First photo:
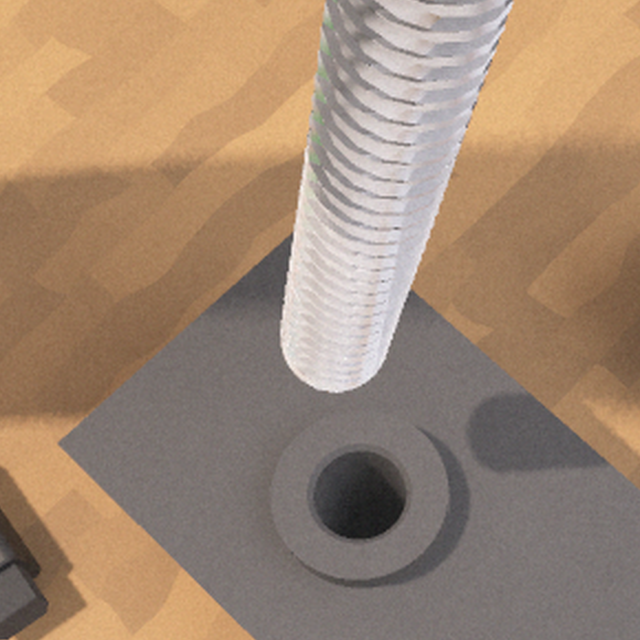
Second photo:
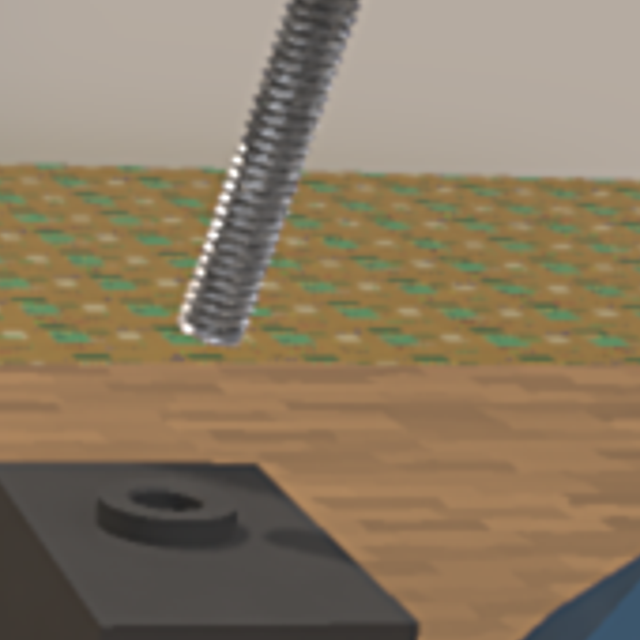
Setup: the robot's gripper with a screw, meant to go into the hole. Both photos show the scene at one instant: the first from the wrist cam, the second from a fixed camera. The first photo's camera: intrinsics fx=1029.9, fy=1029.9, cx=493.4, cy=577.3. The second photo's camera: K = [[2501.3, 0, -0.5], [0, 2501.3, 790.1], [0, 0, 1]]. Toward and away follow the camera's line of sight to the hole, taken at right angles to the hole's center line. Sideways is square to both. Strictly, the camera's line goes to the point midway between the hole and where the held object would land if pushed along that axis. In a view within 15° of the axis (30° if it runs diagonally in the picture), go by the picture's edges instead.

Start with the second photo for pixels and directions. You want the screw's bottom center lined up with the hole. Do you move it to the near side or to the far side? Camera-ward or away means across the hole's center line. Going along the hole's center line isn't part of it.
near side
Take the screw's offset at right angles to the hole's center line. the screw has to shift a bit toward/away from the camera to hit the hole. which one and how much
toward, 9.5 mm
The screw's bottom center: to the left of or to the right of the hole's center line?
right
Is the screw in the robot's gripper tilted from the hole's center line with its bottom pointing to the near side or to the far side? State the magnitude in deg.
far side, 7.7°
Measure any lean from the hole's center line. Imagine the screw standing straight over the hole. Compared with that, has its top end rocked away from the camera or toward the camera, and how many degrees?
Toward the camera, 7.7 degrees.
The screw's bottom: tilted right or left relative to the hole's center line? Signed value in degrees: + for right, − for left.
-12.6
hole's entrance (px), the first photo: (359, 493)
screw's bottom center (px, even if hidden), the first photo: (332, 345)
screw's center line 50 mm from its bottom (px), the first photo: (382, 141)
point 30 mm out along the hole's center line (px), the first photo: (335, 432)
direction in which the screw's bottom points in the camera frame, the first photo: [-0.25, 0.22, 0.94]
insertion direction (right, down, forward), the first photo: [0.00, 0.23, 0.97]
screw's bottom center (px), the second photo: (209, 332)
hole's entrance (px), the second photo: (167, 498)
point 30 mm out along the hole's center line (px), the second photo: (180, 371)
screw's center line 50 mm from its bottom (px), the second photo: (280, 126)
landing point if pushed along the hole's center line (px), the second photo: (193, 489)
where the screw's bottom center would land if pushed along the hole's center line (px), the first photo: (363, 436)
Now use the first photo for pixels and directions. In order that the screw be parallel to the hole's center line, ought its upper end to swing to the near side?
no
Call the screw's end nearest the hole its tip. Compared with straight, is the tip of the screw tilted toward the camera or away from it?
The tip is tilted 5.8° away from the camera.
